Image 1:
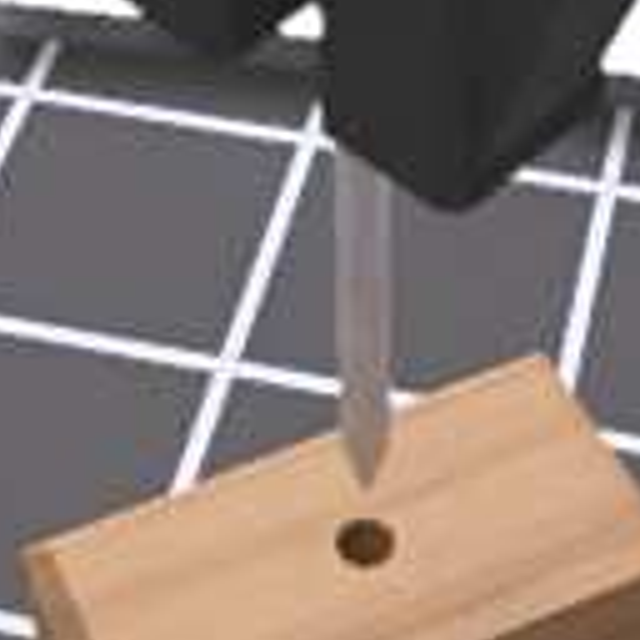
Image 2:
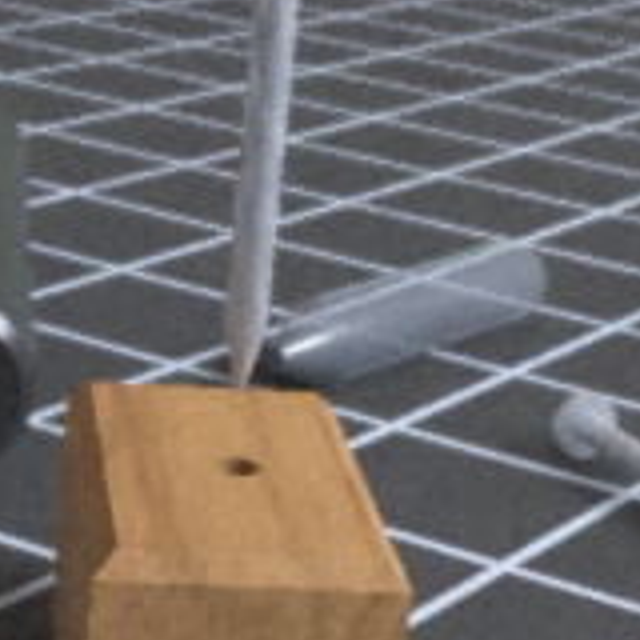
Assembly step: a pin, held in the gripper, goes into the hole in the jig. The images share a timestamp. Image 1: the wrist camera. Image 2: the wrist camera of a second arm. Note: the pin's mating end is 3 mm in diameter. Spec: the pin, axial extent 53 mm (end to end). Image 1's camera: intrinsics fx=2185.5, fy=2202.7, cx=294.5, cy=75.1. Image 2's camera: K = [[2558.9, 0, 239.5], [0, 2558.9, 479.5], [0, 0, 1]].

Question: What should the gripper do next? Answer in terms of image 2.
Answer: It's lined up and straight, so guide it straight in.
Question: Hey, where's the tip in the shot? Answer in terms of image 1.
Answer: (366, 489)
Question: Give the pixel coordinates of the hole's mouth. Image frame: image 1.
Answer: (365, 542)
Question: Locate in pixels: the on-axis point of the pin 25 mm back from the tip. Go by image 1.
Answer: (363, 202)
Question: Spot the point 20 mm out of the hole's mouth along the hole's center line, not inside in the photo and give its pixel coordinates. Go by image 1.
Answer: (362, 332)
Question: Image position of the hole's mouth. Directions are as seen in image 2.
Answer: (235, 466)
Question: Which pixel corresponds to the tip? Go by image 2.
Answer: (239, 390)
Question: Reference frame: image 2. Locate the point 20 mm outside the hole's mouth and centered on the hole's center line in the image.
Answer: (260, 195)
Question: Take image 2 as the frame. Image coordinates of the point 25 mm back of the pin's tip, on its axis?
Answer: (271, 41)
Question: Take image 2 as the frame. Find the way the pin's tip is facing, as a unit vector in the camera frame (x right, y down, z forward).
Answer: [-0.09, 0.94, 0.34]
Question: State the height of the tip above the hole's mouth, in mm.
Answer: 6 mm
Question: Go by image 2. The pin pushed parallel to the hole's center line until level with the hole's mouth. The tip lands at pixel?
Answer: (232, 466)
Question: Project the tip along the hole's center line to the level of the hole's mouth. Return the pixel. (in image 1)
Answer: (366, 545)
